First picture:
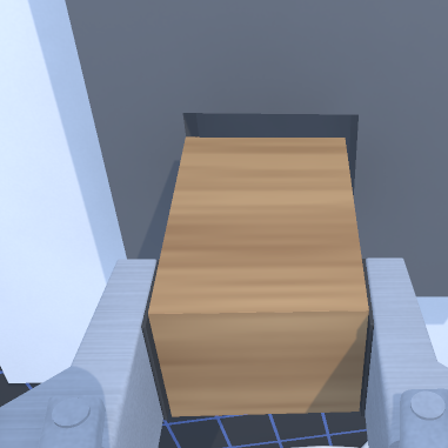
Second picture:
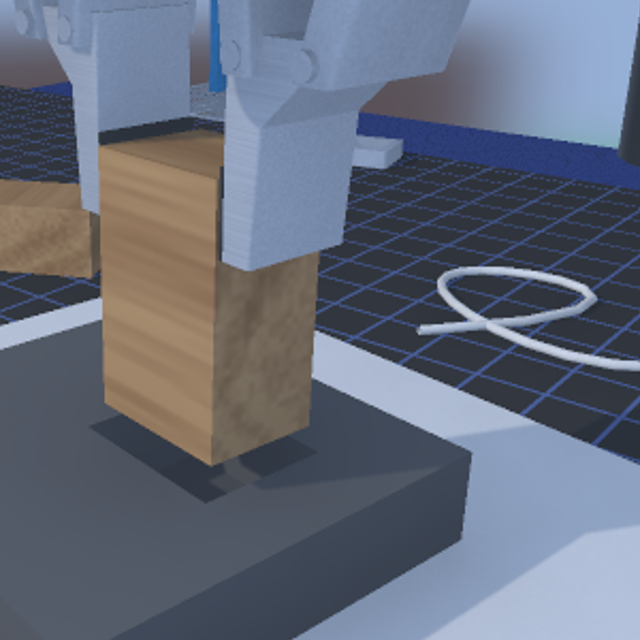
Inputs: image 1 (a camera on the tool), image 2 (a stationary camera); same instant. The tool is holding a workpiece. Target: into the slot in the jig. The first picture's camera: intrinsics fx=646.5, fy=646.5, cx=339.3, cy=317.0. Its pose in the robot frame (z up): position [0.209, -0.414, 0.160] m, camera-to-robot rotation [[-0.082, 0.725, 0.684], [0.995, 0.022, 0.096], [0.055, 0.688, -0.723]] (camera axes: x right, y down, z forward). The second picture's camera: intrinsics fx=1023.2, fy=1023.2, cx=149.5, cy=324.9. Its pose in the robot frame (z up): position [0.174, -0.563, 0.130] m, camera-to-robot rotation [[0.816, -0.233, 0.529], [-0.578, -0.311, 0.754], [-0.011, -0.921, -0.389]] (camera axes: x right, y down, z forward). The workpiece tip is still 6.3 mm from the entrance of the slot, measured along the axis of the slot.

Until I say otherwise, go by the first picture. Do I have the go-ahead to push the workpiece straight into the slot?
Yes. It's lined up and straight, so slide it straight in.
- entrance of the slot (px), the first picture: (273, 174)
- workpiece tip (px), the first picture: (268, 188)
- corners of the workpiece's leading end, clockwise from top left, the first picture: (185, 137), (345, 137), (340, 233), (199, 234)
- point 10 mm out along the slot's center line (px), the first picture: (272, 197)
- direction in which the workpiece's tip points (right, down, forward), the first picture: [-0.06, -0.70, 0.71]
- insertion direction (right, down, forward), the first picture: [-0.06, -0.69, 0.72]
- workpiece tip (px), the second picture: (204, 414)
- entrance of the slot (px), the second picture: (200, 439)
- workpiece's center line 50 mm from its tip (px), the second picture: (207, 174)
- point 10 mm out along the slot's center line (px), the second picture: (200, 395)
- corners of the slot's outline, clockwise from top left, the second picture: (87, 426), (196, 386), (319, 452), (205, 503)
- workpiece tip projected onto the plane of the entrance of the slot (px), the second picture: (203, 441)
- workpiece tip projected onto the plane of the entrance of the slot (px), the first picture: (269, 174)
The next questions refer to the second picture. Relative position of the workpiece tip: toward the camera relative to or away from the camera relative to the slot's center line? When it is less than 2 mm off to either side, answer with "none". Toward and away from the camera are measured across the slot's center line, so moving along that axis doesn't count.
none
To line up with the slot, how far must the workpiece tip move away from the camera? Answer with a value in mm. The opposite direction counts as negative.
0.8
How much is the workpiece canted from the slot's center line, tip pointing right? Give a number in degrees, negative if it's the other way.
0
